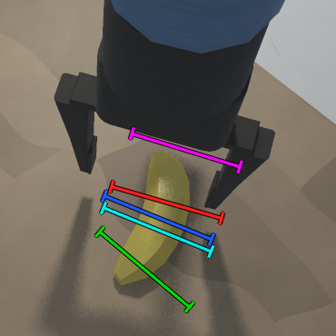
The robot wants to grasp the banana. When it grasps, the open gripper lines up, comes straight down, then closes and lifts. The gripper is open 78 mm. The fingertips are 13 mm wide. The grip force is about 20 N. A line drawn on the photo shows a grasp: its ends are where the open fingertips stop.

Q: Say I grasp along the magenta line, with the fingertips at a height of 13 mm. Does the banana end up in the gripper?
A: No
